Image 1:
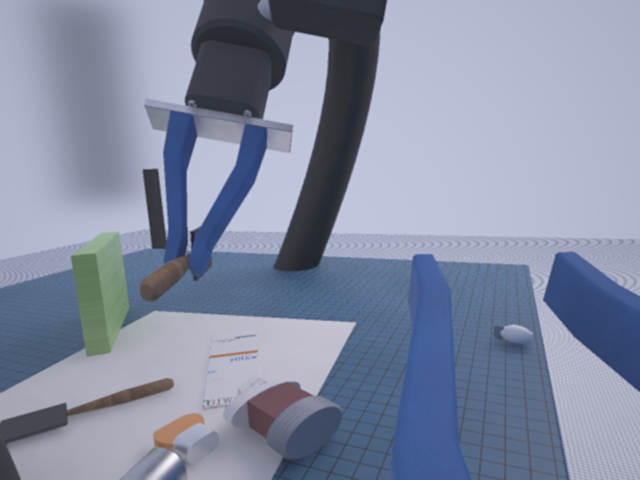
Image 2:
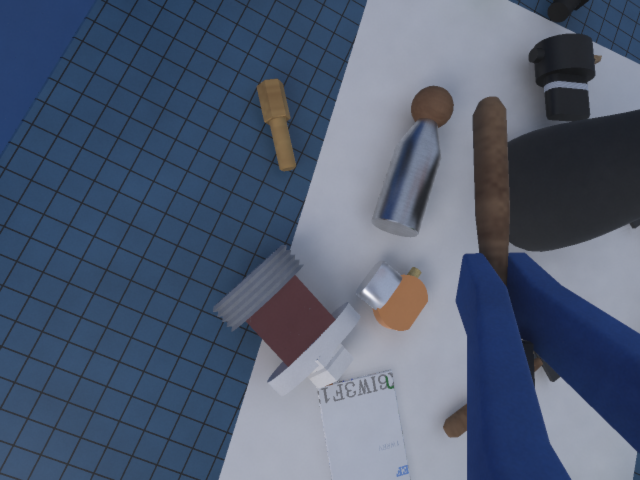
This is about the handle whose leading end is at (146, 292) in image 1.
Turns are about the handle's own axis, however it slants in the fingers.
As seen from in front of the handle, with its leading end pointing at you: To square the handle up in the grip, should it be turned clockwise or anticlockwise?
clockwise
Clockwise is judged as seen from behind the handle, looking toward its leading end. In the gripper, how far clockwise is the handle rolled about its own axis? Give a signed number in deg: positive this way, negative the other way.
10
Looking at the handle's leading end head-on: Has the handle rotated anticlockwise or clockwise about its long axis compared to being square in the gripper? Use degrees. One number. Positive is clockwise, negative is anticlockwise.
-10
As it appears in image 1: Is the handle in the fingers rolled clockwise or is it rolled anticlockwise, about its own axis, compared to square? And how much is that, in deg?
10° anticlockwise
